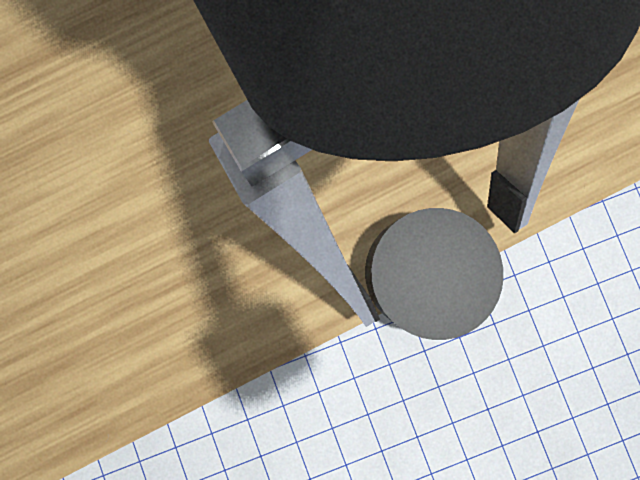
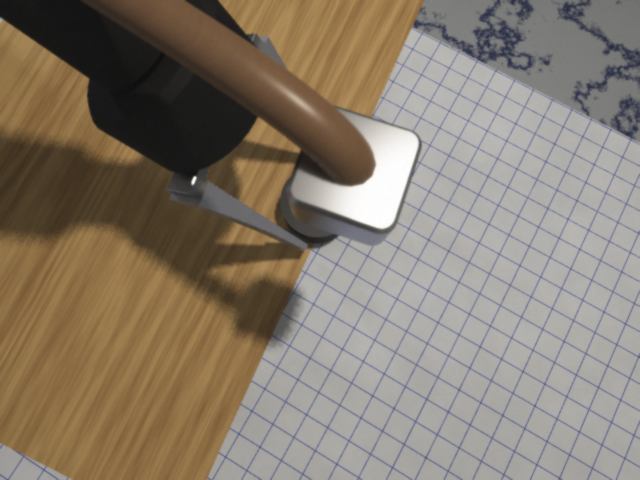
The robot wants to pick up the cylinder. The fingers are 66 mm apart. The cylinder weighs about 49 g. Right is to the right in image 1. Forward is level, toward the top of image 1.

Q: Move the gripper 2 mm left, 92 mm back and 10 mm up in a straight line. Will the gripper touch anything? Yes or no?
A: Yes
